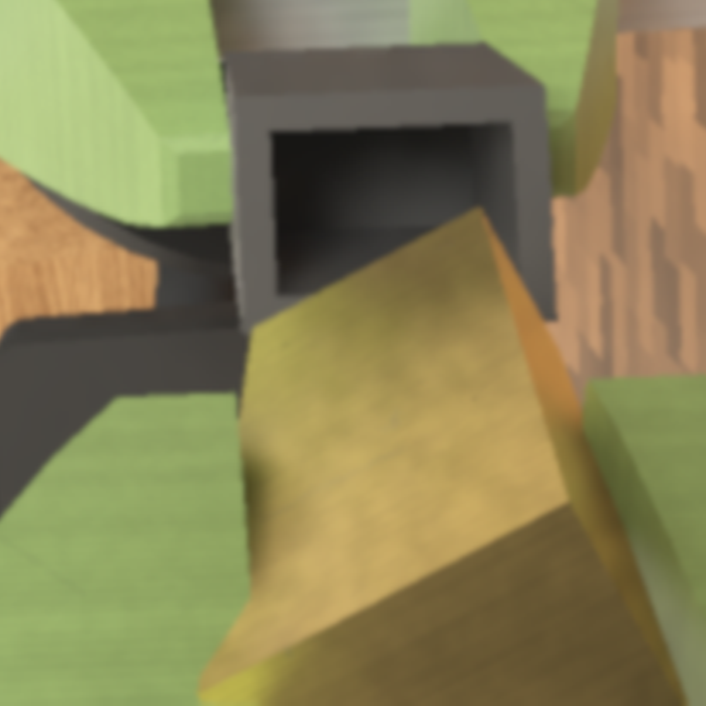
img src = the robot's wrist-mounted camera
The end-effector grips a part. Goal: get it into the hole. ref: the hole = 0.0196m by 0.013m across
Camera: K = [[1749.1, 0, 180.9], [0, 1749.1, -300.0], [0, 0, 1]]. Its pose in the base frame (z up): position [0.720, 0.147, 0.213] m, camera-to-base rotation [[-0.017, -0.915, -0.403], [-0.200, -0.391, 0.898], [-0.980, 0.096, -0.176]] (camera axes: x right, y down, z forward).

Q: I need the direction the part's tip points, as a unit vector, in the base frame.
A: [-0.43, 0.86, -0.26]

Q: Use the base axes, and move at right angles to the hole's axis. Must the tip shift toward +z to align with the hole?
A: No

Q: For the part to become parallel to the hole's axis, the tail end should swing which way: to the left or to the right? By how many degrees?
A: Right, 5°

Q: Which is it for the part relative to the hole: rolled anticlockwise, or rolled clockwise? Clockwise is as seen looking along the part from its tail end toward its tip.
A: Anticlockwise

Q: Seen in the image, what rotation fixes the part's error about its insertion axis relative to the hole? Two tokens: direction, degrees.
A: clockwise 27

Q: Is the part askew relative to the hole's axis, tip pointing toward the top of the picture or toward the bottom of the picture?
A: Up

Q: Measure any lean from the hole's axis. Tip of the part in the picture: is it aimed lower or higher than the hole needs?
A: higher

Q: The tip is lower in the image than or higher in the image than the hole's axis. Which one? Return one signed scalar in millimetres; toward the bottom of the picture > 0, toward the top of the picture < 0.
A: +3

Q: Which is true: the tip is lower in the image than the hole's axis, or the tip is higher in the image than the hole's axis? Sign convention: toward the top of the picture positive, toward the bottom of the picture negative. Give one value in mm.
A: -3

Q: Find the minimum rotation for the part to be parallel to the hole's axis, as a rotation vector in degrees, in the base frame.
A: [5, 3, 2]

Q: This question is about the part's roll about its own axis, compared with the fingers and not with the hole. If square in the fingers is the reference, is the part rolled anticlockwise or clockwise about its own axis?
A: Anticlockwise
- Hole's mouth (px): (395, 208)
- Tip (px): (405, 339)
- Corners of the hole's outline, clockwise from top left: (269, 131), (512, 121), (521, 286), (276, 296)
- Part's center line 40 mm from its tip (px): (439, 646)
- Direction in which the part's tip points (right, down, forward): [0.09, 0.03, 1.00]

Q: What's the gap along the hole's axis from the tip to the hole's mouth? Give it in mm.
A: Hard to tell from nearly end-on: probably 13 to 29 mm. A side view would help.
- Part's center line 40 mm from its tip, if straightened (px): (523, 610)
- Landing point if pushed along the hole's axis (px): (366, 250)
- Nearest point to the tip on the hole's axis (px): (439, 288)
